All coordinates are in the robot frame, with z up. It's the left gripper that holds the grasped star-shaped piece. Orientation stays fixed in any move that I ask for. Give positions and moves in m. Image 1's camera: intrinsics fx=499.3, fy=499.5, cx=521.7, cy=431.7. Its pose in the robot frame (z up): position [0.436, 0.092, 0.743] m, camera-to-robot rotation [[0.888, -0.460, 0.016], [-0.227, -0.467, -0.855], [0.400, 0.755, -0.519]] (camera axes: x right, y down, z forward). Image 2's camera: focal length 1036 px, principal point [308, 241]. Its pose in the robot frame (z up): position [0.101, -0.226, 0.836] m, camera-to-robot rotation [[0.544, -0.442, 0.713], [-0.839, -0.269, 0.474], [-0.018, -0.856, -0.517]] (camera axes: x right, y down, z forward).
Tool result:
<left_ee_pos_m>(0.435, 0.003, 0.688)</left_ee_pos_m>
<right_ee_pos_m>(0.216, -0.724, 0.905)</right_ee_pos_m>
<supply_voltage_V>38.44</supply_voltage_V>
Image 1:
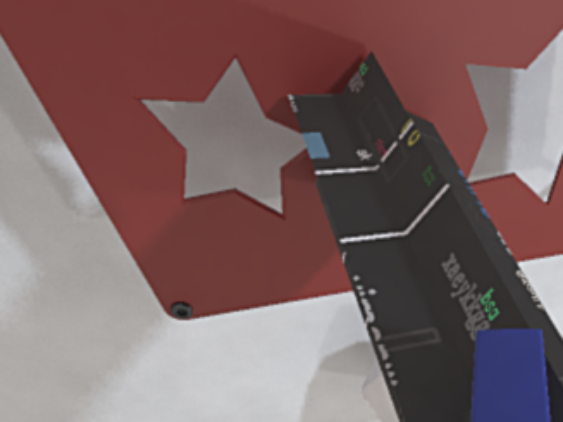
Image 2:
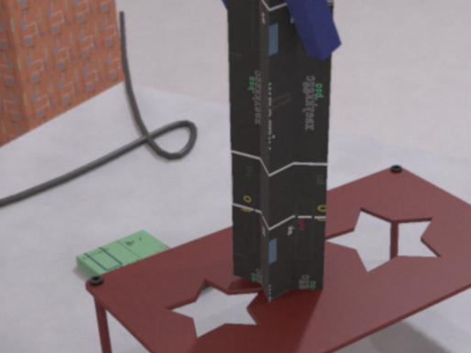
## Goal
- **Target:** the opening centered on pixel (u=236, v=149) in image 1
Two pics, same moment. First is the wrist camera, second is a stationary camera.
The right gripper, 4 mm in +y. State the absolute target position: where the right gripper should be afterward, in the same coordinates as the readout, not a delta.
(0.216, -0.720, 0.905)

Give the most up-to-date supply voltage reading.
38.44 V
